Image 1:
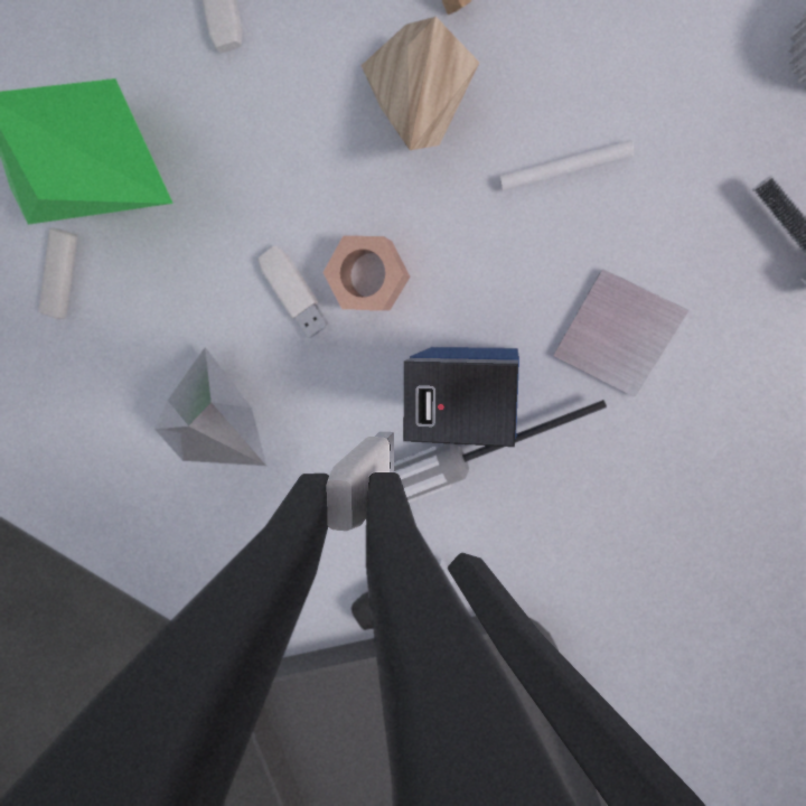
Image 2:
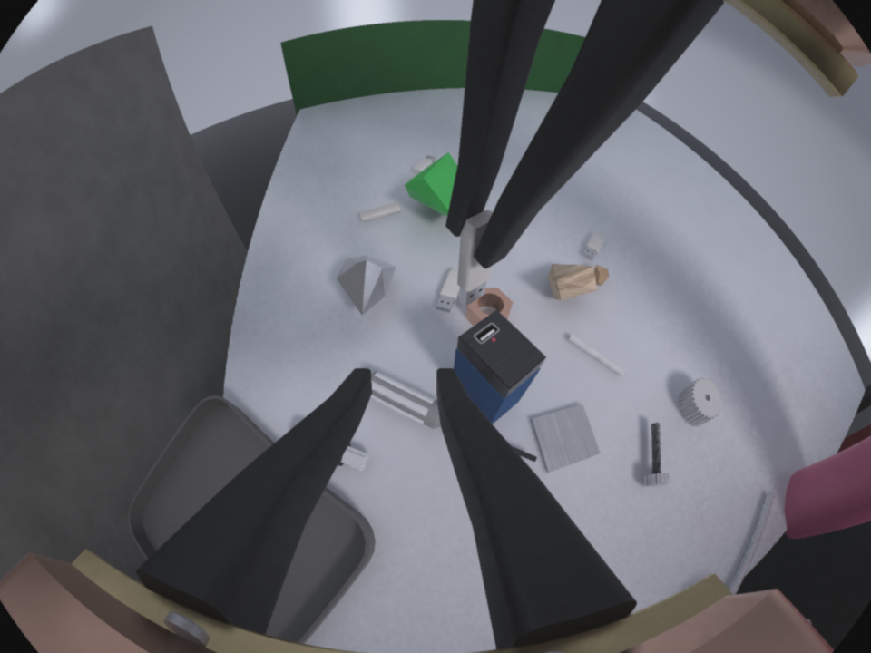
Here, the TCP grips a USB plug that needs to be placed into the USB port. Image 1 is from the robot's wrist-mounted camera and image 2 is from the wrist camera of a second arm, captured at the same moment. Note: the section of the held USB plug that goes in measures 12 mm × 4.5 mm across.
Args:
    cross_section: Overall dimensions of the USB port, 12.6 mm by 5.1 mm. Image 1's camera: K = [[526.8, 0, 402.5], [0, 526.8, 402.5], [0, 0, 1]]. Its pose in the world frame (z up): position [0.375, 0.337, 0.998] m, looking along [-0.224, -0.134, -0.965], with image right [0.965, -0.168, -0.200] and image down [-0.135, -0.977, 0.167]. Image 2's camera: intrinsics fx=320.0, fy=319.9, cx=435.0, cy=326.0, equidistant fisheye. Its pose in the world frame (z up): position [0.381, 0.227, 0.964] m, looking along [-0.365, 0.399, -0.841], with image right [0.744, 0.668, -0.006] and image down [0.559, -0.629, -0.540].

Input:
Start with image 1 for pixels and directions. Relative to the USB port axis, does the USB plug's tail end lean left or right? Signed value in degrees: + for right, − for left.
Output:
0

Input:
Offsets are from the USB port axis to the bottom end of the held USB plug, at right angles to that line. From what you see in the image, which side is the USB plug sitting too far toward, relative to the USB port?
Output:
The left

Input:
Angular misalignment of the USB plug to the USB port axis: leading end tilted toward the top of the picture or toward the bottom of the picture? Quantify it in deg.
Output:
0 degrees

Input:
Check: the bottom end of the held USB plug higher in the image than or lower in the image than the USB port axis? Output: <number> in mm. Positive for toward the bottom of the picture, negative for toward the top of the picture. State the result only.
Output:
8
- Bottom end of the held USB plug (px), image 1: (386, 451)
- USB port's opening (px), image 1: (425, 406)
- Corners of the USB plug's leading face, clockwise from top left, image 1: (379, 431), (394, 431), (394, 471), (379, 470)
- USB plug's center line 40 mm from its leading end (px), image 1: (346, 497)
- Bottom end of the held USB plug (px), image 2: (471, 297)
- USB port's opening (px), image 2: (486, 333)
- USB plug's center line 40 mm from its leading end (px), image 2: (480, 229)
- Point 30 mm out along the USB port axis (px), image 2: (495, 298)
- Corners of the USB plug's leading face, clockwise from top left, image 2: (458, 301), (478, 288), (484, 294), (464, 307)
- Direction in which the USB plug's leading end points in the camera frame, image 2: [0.01, 0.54, 0.84]
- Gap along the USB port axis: 30 mm
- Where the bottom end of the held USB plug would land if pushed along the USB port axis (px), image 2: (466, 333)
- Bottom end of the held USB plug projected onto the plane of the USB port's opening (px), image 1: (406, 429)
